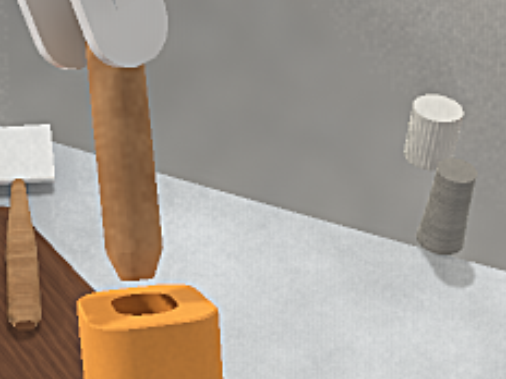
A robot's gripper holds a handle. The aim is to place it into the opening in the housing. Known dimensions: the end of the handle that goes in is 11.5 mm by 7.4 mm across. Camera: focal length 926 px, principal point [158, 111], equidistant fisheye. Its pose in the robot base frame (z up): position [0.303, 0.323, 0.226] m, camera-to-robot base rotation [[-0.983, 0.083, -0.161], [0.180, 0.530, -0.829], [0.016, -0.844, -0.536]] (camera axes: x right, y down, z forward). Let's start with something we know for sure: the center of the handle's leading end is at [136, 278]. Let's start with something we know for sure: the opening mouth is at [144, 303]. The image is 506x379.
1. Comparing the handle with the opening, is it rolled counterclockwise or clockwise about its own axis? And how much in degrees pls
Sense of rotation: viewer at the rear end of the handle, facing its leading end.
1° clockwise
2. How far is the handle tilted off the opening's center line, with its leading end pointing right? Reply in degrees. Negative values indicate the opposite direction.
1
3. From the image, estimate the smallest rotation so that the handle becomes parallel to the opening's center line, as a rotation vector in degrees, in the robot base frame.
[-7, 0, 0]
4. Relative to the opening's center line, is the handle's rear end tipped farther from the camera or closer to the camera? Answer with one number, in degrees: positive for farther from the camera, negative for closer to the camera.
7
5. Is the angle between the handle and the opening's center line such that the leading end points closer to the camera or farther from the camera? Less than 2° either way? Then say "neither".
closer
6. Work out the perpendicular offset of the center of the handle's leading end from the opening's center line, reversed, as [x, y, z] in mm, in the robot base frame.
[-0.4, 1.6, 1.0]
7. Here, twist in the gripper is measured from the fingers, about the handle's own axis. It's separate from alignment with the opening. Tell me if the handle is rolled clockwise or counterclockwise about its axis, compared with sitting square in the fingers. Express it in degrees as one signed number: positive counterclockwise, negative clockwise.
-25
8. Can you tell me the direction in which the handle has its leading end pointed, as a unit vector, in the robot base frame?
[0.00, 0.62, -0.79]
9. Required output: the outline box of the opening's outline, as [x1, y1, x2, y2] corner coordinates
[111, 293, 178, 315]
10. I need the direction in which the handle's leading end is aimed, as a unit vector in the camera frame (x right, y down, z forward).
[0.10, 0.99, -0.09]
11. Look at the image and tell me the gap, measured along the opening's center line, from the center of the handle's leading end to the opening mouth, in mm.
3
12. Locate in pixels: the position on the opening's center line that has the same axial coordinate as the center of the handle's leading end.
[142, 281]
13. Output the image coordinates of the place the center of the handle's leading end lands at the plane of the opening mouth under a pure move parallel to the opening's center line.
[138, 300]
